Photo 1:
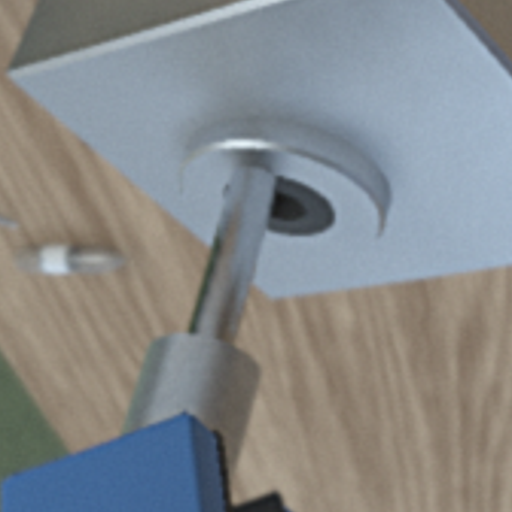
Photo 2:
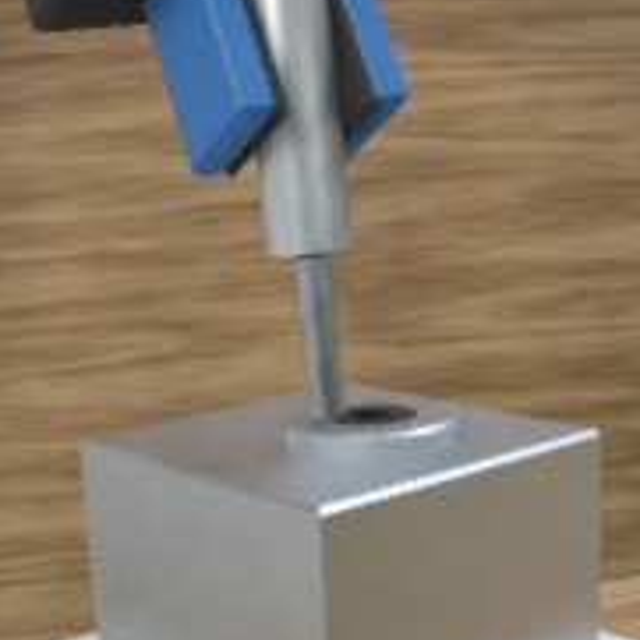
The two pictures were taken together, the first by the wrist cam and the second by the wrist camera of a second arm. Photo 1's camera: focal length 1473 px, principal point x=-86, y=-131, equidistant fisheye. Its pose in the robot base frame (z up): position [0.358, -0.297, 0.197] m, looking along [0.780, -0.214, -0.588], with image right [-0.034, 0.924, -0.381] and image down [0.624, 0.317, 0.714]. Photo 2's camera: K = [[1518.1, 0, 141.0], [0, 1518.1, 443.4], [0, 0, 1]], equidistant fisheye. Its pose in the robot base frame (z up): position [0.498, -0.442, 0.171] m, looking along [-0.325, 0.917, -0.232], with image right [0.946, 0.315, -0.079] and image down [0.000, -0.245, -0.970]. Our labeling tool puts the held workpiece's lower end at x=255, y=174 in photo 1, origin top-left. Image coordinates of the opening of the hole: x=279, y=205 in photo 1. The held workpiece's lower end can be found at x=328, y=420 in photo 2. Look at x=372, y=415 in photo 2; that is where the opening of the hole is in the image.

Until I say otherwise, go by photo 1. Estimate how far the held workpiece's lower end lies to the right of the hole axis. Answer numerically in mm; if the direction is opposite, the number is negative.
-2.7
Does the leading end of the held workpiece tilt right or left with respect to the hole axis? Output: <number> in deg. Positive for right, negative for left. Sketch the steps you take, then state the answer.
Leading end at x=255, y=174
20 mm back along its center line: x=197, y=385
If it were straight, that would be at x=185, y=386
The difference has a component of 11.3 px right
At about 12.97 px/mm, that's 11.3 / 12.97 = 0.9 mm
Its tail end leans asin(0.9 / 20) = 3° that way, so its leading end points left
Answer: -3
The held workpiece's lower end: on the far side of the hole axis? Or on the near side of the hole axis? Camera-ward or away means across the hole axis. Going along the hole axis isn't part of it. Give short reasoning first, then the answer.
Photo 1: leading end at x=255, y=174, hole at x=279, y=205
Photo 2: leading end at x=328, y=420, hole at x=372, y=415
Let g be the gap along the axis, d the offset away from photo 1's camera, and s the offset to the right in photo 1
s ≈ -2.7 mm
In photo 1 it looks -2.0 mm out along the axis: 0.87 g + 0.49 d + 0.01 s = -2.0
In photo 2 it looks -4.7 mm across the axis (right is positive): 1.0 d + 0.09 s = -4.7
Solving: g = 0.2 mm, d = -4.5 mm
Answer: Near side
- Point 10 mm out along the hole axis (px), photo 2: x=367, y=323
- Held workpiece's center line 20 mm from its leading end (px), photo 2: x=309, y=232
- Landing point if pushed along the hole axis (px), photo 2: x=328, y=422
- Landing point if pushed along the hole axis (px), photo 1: x=256, y=172
